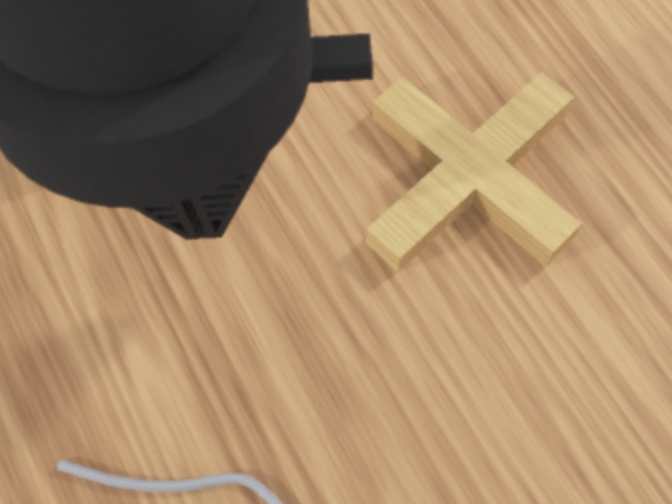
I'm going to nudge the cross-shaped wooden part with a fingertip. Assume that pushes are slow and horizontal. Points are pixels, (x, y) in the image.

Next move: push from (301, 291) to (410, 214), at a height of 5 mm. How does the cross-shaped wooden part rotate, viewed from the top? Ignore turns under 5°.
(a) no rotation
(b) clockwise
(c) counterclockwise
a

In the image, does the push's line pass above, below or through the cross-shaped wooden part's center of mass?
Through it

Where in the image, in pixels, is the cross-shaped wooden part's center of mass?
(472, 169)

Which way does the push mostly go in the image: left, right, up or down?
right
